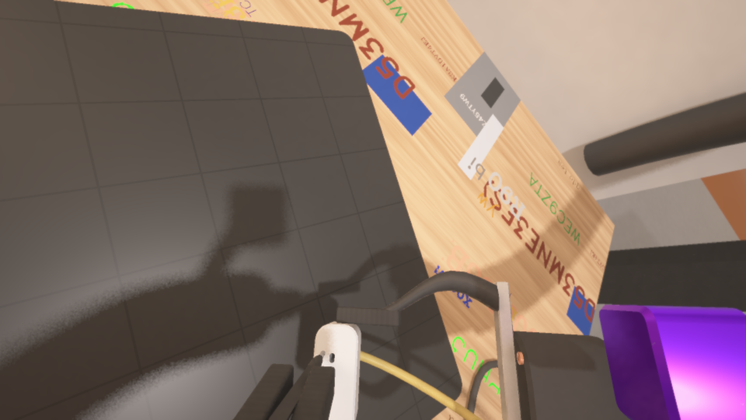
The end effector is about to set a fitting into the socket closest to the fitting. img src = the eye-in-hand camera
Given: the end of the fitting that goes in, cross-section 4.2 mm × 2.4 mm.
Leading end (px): (322, 354)
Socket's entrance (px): (332, 358)
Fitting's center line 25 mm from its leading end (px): (311, 370)
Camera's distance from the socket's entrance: 16.4 cm
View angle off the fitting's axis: 16°
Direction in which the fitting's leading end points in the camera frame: [0.01, 0.23, 0.97]
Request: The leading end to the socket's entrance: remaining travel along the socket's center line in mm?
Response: Hard to tell from nearly end-on: probably 0 to 15 mm. A look from the side would help.
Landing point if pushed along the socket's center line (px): (323, 353)
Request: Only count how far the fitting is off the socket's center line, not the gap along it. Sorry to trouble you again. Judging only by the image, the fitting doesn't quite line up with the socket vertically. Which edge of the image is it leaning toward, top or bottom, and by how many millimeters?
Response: Top, 2.0 mm
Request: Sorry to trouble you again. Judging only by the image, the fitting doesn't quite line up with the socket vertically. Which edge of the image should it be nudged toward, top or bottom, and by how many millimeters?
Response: Bottom, 2.0 mm
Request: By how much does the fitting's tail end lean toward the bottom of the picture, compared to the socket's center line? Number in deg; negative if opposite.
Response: 4
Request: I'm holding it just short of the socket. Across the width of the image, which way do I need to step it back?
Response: To the right.
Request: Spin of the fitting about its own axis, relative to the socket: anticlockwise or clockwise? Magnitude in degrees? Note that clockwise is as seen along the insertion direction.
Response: Unclear from this view: somewhere between 45° clockwise and 17° clockwise. I'd look again from closer, or from another side.
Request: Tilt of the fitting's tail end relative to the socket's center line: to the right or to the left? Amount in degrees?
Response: 2° right
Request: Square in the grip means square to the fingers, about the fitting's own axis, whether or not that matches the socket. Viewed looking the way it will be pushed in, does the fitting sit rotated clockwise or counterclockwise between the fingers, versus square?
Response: clockwise
